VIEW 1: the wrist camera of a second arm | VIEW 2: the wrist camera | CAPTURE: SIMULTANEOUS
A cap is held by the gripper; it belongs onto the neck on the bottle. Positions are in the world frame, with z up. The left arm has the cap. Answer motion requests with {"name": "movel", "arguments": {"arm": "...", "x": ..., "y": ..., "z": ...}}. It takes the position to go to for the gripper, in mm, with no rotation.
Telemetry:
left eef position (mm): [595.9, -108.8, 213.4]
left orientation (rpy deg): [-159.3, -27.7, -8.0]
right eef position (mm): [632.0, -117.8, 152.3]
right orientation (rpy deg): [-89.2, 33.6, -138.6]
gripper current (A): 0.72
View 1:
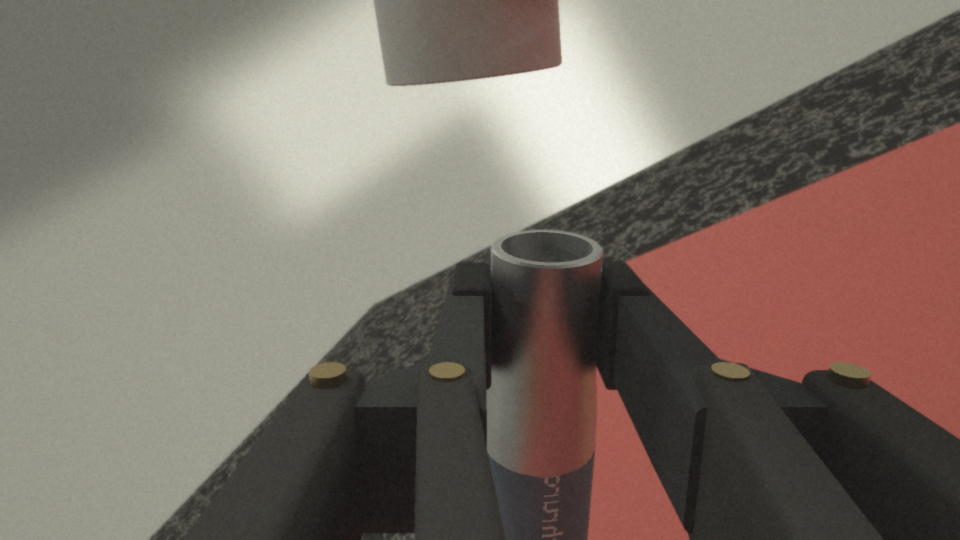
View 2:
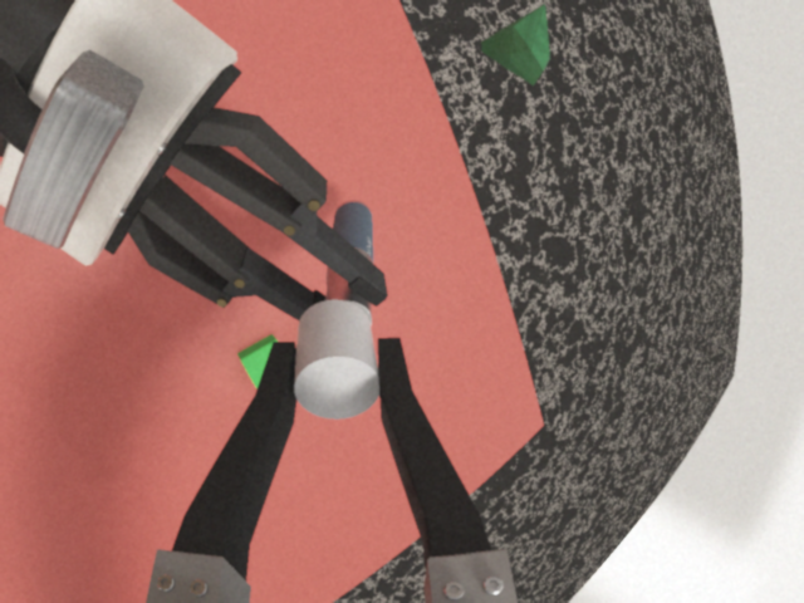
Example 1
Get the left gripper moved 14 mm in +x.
{"name": "movel", "arguments": {"arm": "left", "x": 609.9, "y": -108.8, "z": 213.4}}
